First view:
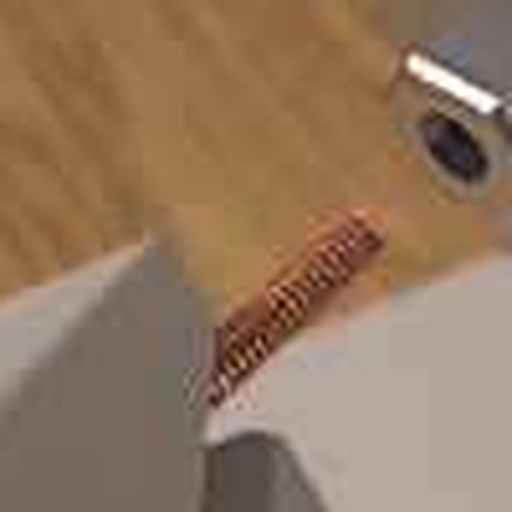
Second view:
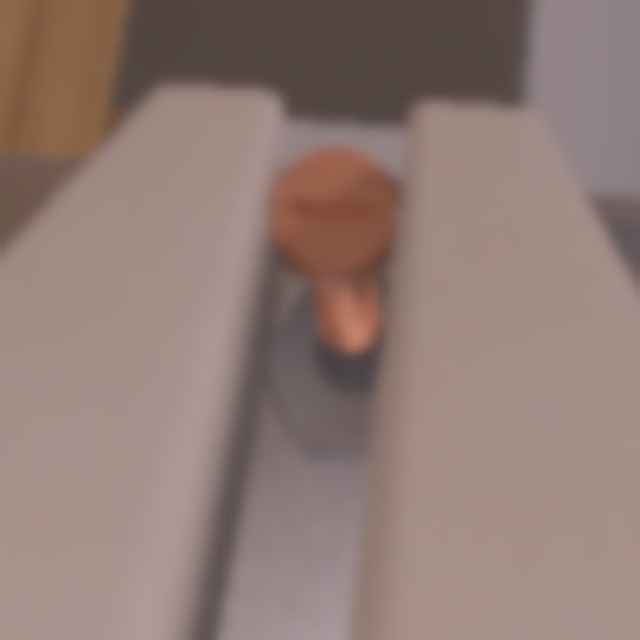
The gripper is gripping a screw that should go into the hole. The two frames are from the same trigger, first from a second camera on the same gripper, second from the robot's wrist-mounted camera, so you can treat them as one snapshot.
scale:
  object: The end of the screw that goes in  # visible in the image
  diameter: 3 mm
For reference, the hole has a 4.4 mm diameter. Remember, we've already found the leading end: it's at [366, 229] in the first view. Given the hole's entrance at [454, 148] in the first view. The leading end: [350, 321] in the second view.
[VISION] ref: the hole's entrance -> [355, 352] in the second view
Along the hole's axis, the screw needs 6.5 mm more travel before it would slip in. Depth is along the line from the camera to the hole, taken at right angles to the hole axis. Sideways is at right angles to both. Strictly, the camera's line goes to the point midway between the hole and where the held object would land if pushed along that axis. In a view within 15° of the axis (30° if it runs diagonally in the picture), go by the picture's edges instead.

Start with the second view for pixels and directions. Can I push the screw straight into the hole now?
Yes. It's lined up and straight, so push it straight in.
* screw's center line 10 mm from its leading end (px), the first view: [226, 358]
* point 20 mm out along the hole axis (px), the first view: [177, 404]
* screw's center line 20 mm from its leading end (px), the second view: [336, 221]
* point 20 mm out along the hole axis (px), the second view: [342, 261]
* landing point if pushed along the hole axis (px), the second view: [354, 348]
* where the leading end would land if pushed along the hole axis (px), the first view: [452, 150]
